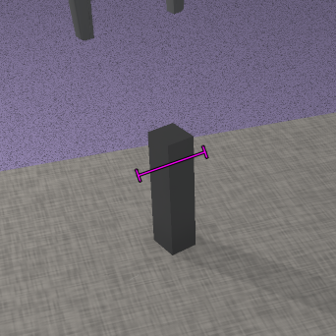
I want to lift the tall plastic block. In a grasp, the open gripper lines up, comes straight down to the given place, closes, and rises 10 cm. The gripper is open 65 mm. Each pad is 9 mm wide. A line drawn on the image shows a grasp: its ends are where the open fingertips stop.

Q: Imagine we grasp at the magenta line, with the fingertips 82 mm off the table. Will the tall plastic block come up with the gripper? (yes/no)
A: yes
